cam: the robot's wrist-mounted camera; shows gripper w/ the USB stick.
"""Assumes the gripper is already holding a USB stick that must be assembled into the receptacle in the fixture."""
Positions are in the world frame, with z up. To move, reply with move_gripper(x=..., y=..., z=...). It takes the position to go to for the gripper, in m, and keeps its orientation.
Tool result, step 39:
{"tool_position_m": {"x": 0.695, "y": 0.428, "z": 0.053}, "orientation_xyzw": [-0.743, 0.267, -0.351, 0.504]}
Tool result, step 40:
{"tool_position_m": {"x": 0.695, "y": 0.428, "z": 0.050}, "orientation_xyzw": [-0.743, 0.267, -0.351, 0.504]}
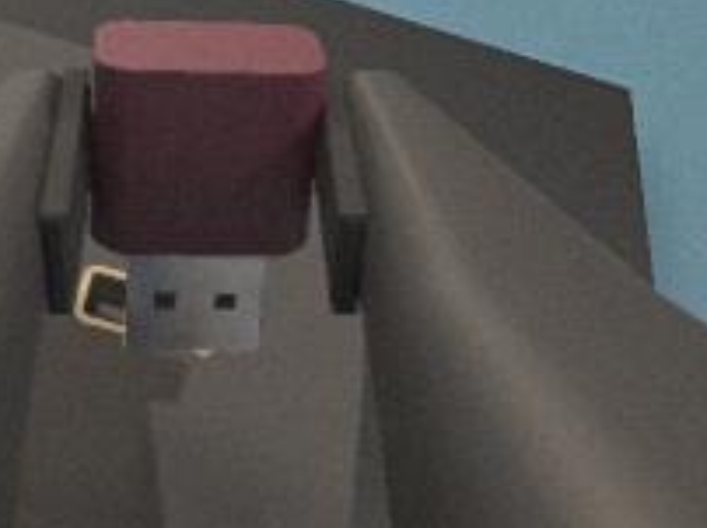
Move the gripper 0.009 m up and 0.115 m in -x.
move_gripper(x=0.580, y=0.428, z=0.059)

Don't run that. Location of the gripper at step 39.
{"x": 0.695, "y": 0.428, "z": 0.053}

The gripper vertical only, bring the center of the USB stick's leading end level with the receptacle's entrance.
move_gripper(x=0.695, y=0.428, z=0.044)
